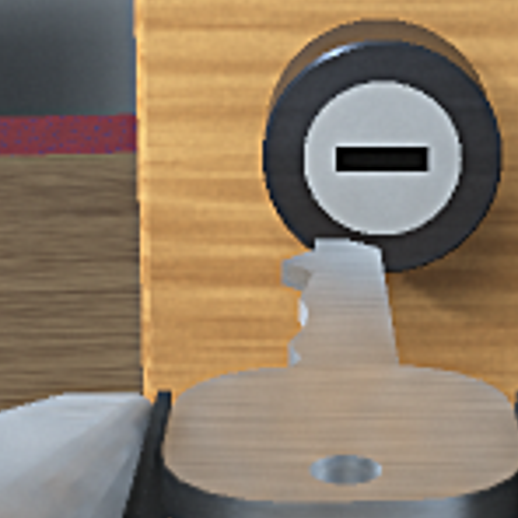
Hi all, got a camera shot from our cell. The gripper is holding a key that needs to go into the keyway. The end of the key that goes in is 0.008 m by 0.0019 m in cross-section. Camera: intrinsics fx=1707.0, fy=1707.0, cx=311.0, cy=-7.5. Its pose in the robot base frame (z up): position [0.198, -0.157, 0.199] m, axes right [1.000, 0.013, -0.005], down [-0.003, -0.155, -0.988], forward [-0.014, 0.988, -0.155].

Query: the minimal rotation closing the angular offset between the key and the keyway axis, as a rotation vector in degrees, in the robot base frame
[2, 0, -1]
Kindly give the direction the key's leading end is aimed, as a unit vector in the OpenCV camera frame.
[-0.01, -0.13, 0.99]
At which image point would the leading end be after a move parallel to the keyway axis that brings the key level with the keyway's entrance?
(330, 214)
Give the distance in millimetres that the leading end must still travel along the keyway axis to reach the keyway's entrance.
Unclear from nearly end-on: roughly 1 to 17 mm. A side view would help.
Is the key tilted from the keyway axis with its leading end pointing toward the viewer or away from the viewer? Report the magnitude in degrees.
Away, 1 degree
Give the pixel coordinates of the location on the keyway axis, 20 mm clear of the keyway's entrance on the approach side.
(389, 223)
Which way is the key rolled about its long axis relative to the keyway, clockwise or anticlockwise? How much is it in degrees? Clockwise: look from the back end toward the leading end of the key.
0 degrees
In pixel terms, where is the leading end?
(330, 250)
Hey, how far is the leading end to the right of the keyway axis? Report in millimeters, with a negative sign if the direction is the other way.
-4.9
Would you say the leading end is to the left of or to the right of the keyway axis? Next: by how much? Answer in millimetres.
Left, 4.9 mm
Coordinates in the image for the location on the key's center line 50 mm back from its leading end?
(346, 506)
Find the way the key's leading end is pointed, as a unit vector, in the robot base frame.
[-0.02, 1.00, -0.03]
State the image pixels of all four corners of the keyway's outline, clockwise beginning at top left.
(335, 146), (429, 146), (428, 171), (335, 171)
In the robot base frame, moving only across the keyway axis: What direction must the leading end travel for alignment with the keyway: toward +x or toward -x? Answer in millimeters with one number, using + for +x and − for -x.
4.6
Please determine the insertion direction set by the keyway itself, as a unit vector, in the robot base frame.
[0.00, 1.00, 0.00]
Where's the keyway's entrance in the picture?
(382, 159)
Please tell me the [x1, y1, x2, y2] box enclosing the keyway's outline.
[335, 146, 429, 171]
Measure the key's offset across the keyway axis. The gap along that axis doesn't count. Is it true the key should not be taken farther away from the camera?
Yes
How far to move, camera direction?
4.8 mm toward the camera.
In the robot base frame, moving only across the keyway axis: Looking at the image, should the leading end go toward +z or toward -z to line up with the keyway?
+z
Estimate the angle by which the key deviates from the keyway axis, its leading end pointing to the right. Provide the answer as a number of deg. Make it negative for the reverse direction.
-1
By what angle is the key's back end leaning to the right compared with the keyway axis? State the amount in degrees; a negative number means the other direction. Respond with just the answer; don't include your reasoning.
1
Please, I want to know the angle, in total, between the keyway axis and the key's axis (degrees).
2 degrees
